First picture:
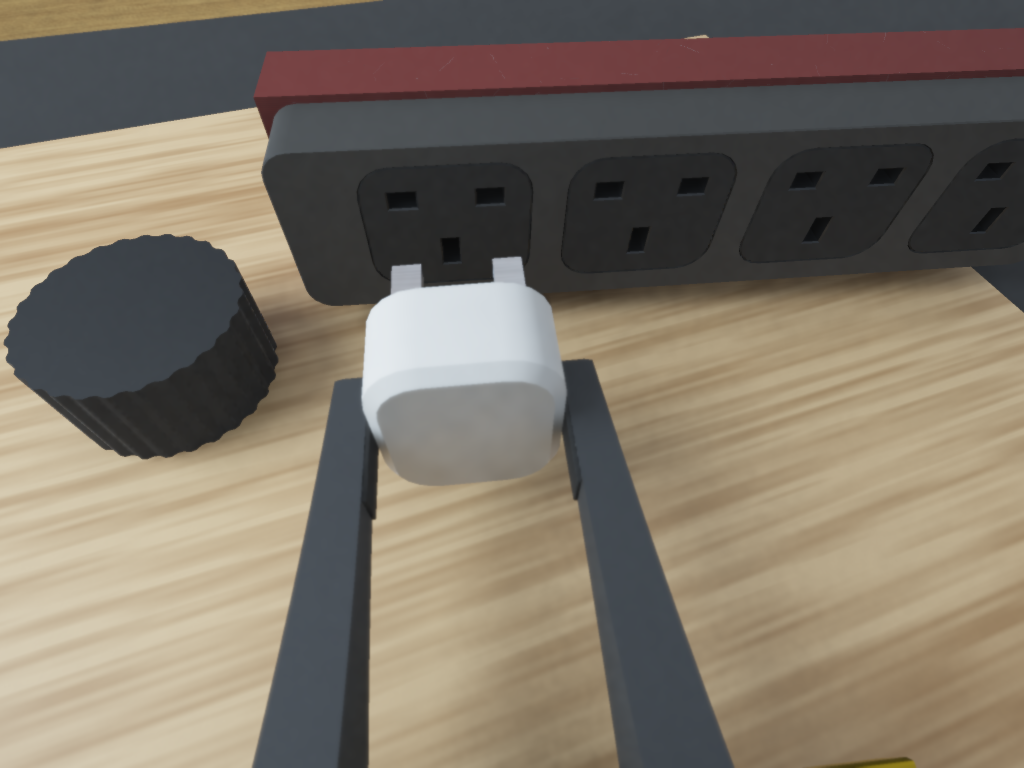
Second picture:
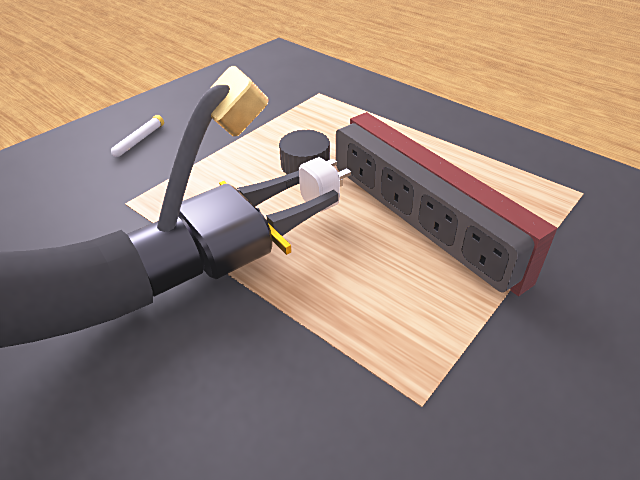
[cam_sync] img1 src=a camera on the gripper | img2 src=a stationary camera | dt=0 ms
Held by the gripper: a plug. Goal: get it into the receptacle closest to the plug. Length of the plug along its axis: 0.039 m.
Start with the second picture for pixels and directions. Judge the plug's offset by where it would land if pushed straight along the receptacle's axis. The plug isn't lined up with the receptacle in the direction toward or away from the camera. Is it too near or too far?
Too near
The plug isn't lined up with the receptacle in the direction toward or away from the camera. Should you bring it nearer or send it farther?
Farther
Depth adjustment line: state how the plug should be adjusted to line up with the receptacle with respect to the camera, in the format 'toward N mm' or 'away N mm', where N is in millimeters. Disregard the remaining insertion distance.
away 2.2 mm
